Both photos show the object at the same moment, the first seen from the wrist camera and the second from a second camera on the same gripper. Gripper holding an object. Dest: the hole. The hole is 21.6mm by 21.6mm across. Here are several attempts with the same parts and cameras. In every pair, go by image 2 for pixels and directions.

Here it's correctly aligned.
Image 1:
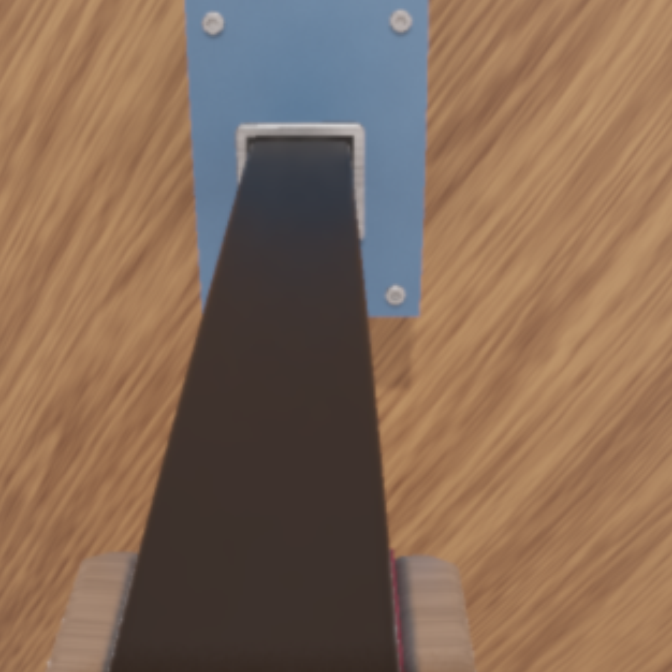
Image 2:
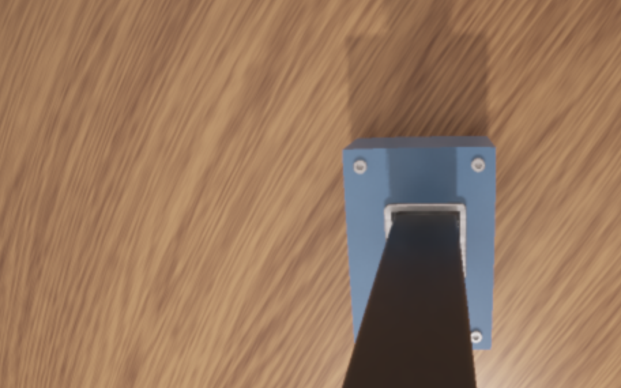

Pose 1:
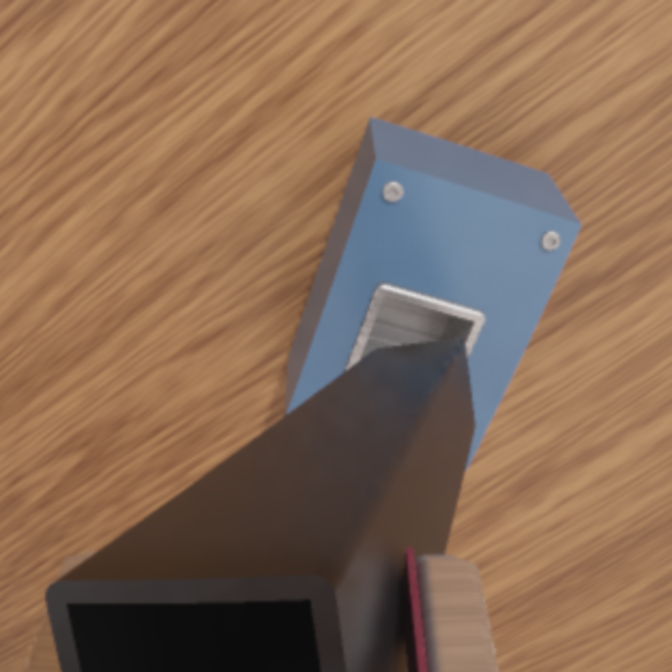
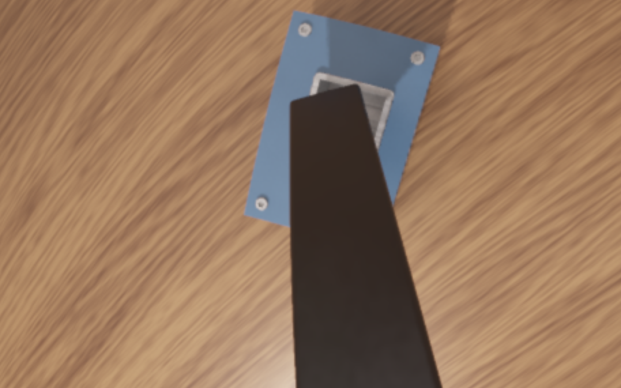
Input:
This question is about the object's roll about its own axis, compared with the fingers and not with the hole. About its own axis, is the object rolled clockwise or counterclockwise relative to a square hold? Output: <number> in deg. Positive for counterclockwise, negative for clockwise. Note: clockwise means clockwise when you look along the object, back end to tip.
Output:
8
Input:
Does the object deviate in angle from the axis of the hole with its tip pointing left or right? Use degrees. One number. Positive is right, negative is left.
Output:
-12
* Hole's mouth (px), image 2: (344, 120)

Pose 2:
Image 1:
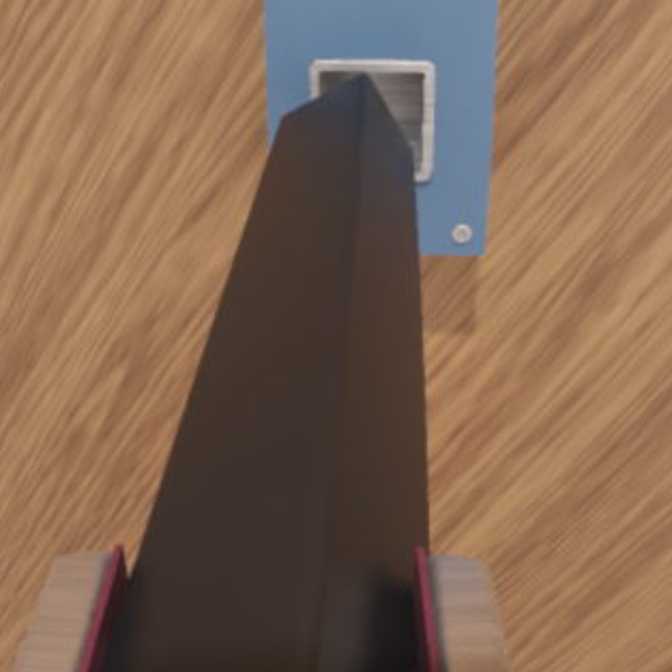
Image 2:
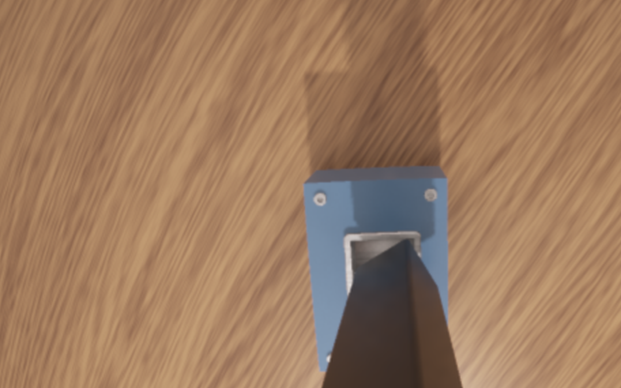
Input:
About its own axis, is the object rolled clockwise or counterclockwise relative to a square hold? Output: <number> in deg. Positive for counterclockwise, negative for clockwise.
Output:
30
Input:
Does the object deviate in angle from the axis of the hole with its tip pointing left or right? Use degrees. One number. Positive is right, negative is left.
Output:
1
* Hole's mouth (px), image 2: (383, 270)
